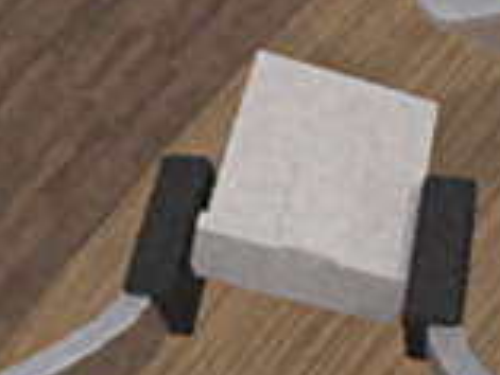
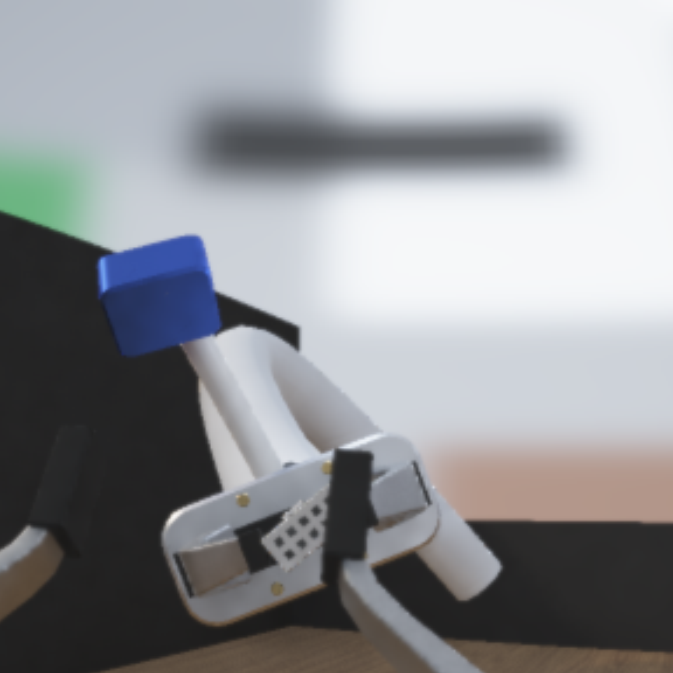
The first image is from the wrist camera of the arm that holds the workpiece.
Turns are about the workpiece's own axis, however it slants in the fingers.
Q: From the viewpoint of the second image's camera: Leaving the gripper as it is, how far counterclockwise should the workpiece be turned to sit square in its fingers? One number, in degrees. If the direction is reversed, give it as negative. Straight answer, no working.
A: -19
